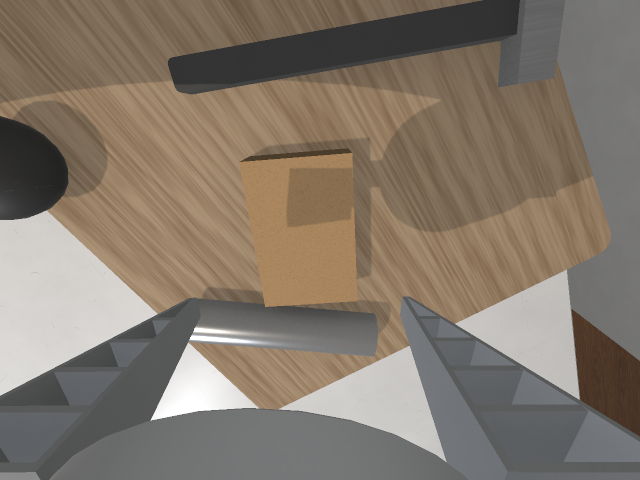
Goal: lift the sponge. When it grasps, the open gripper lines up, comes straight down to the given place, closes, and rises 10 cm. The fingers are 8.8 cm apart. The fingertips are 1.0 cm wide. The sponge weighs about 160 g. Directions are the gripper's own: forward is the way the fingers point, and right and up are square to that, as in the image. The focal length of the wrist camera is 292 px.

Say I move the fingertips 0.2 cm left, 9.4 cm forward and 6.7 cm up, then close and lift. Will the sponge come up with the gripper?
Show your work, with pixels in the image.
Open fingertips: (234, 133) and (370, 132)
Their height above the table: 0.7 cm
Way in: clear.
Between the pads: nothing. They close 0.6 cm to the side of it.
Answer: No.

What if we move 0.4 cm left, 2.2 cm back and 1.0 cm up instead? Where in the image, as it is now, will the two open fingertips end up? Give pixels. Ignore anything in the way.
(157, 321) and (408, 319)

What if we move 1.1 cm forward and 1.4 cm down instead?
(212, 316) and (392, 315)

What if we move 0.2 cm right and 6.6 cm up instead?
(173, 148) and (426, 146)

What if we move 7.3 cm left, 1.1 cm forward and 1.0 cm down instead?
(63, 311) and (243, 310)
